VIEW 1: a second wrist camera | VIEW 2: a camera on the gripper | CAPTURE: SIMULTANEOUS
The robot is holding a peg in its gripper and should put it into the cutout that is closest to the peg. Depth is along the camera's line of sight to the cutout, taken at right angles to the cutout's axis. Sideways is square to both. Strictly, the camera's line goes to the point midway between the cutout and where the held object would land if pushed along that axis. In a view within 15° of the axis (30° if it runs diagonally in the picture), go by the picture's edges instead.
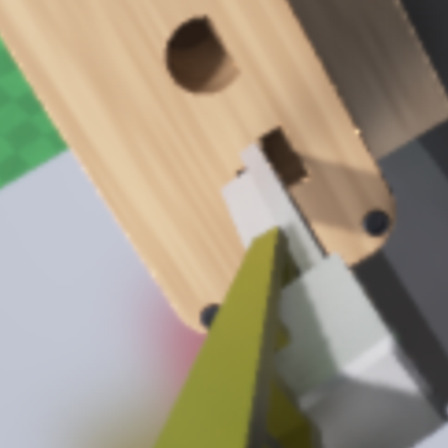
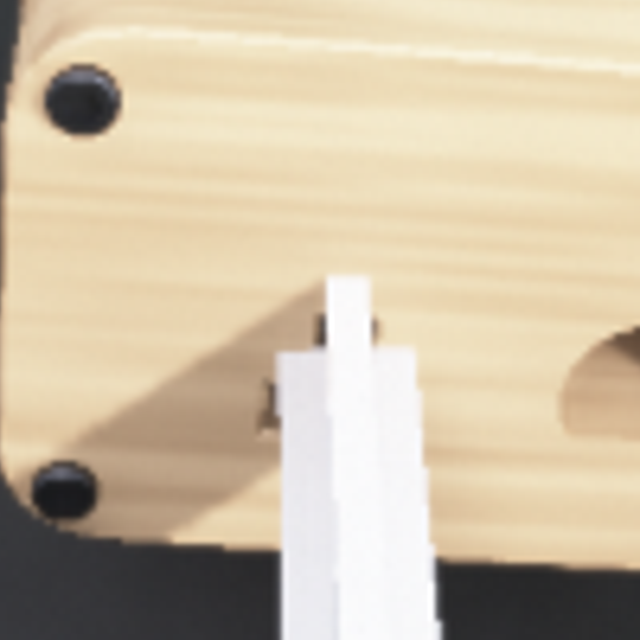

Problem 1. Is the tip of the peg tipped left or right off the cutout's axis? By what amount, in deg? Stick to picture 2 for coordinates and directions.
0 degrees
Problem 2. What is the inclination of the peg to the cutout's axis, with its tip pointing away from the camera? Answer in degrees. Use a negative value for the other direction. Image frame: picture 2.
0
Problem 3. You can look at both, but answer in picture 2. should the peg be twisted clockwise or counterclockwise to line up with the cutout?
clockwise
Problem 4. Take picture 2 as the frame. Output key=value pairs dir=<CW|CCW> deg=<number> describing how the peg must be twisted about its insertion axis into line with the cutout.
dir=CW deg=6
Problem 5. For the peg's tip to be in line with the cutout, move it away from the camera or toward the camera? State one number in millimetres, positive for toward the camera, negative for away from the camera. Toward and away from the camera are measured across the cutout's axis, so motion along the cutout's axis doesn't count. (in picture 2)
-4
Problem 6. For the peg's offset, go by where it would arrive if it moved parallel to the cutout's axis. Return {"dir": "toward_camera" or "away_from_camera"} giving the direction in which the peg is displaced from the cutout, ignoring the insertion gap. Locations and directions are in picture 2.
{"dir": "toward_camera"}
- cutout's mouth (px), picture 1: x=269, y=166
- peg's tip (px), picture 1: x=247, y=179
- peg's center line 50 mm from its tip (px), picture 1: x=305, y=292
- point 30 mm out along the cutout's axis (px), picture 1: x=303, y=224
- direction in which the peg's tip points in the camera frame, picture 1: [-0.18, -0.22, 0.96]
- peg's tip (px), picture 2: x=346, y=333
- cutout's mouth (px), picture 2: x=340, y=380
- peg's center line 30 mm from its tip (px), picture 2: x=360, y=608
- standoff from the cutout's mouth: 0 mm
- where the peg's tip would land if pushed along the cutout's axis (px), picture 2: x=346, y=332
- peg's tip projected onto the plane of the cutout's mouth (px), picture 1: x=247, y=179
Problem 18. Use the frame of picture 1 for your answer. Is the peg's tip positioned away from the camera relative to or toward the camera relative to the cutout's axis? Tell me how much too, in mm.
0 mm
